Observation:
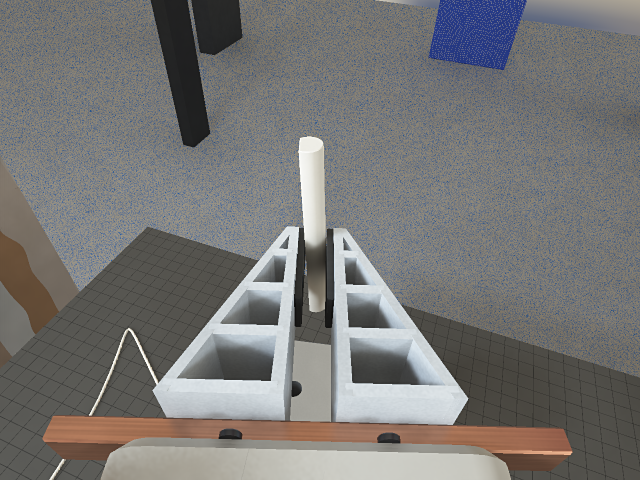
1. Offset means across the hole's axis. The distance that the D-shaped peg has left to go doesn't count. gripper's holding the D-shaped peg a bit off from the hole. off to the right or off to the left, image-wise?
to the right

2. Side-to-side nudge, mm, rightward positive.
-10.1 mm

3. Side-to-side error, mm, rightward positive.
10.1 mm

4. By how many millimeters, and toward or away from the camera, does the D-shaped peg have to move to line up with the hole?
2.0 mm away from the camera.

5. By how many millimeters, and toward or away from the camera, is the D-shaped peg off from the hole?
2.0 mm toward the camera.

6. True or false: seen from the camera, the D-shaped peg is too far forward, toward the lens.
True

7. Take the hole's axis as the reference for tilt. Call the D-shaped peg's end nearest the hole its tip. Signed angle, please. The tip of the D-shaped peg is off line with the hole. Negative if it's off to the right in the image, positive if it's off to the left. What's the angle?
-3°

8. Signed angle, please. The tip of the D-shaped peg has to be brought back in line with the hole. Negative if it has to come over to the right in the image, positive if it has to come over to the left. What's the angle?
3°

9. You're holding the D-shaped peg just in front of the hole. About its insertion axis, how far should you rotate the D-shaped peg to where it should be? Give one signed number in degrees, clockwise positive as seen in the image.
+6°

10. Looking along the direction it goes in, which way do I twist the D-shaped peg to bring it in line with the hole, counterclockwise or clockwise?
Twist it 6° clockwise.

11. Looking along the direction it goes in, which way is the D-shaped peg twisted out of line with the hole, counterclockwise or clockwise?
It's twisted 6° counterclockwise out of line.
